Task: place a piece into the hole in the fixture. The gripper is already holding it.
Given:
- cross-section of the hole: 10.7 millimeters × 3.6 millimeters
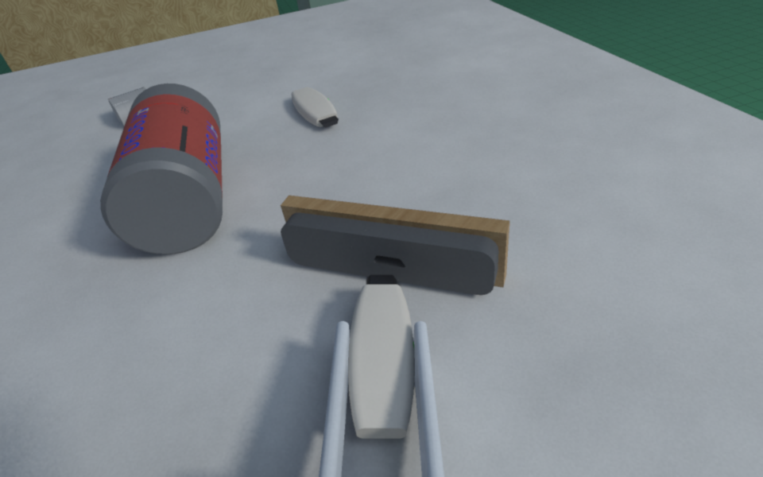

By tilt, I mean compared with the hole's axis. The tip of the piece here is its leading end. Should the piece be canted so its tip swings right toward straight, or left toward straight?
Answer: Right

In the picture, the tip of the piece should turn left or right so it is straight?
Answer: right

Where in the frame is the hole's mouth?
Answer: (388, 261)

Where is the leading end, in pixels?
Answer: (381, 277)

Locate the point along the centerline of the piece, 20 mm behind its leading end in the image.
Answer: (381, 331)

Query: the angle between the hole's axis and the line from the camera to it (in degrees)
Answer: 48

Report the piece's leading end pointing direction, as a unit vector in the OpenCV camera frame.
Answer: [0.00, -0.68, 0.73]

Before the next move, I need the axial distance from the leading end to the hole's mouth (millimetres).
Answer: 7

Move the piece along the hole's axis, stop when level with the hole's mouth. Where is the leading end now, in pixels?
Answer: (388, 261)
